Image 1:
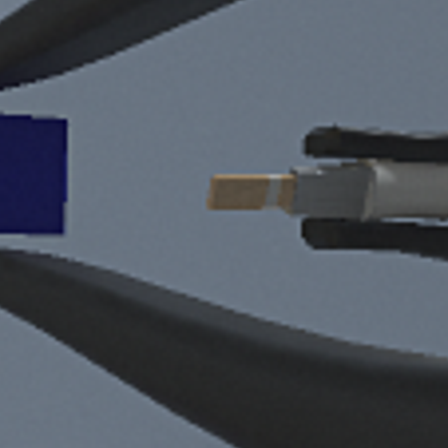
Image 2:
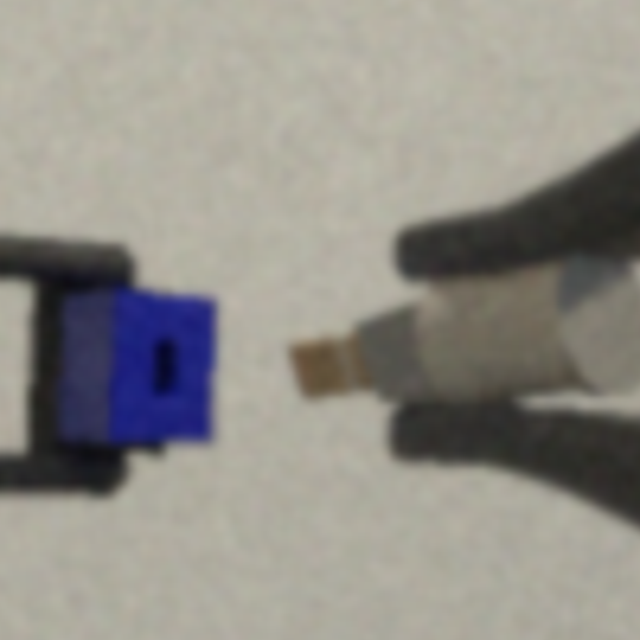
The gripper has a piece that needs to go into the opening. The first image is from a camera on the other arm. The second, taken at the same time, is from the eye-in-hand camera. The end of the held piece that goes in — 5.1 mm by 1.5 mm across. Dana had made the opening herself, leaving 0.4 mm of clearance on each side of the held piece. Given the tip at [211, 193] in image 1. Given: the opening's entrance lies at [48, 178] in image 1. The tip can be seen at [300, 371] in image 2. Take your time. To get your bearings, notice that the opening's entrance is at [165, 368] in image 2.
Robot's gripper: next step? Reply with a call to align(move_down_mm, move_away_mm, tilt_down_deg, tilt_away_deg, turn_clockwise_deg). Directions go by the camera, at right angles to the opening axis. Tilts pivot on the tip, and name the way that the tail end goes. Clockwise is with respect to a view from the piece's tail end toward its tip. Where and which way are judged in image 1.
align(-0.7, -2.1, 3, 0, 21)

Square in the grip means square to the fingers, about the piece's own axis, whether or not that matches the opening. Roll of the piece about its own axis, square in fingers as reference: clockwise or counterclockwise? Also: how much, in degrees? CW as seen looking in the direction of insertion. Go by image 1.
Can't tell exactly from this view: somewhere between 3 deg counterclockwise and 34 deg counterclockwise. I'd look again from closer, or from another side.

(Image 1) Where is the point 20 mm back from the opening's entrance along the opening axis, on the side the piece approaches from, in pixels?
[179, 186]

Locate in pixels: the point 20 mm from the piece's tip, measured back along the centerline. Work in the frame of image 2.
[411, 353]

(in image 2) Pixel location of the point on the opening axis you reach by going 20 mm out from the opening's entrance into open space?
[247, 364]

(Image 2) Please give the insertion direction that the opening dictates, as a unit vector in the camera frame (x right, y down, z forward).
[-0.40, -0.02, 0.92]

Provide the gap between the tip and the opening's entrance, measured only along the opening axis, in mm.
26.8

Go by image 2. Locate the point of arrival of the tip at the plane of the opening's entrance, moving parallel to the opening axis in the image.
[185, 375]

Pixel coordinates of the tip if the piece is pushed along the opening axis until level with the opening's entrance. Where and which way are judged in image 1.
[41, 183]

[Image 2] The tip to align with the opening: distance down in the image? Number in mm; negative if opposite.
-0.8

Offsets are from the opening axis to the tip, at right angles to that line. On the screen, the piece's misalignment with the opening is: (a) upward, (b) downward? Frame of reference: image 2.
(b) downward
